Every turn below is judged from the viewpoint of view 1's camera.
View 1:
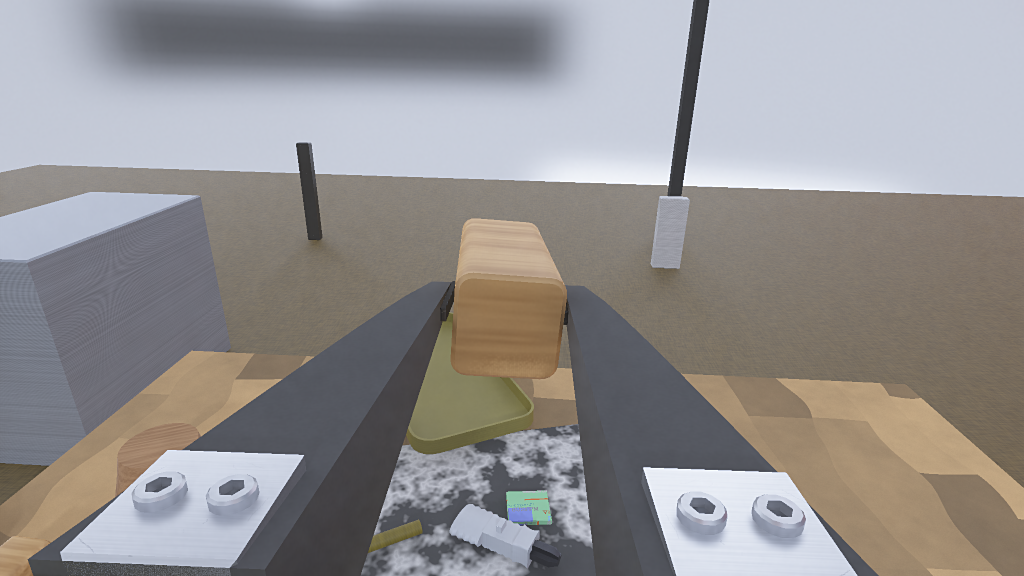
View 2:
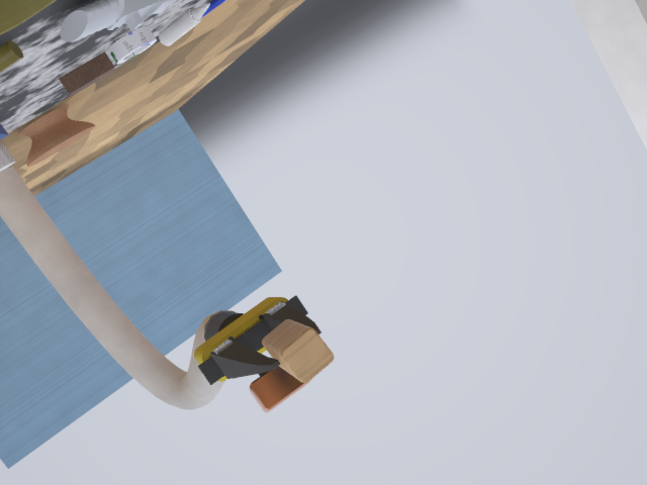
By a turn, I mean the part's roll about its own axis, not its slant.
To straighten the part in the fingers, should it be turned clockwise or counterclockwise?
Counterclockwise
